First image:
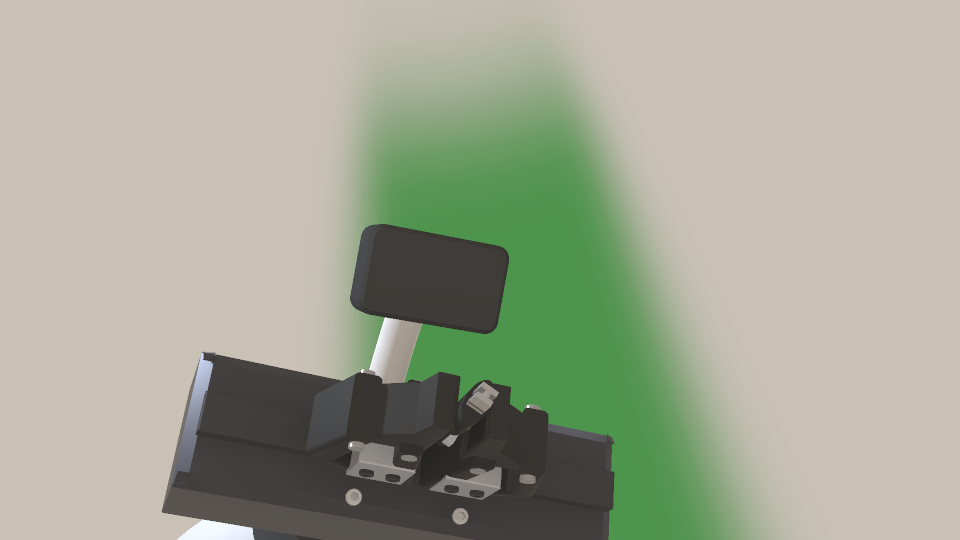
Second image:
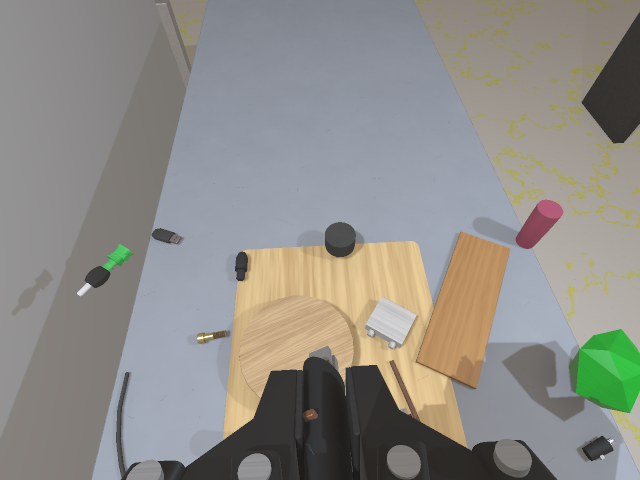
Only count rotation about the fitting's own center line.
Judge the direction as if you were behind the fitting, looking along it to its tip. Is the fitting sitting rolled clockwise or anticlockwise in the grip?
Anticlockwise

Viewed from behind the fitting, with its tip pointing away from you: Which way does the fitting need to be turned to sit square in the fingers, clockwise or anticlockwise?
Clockwise
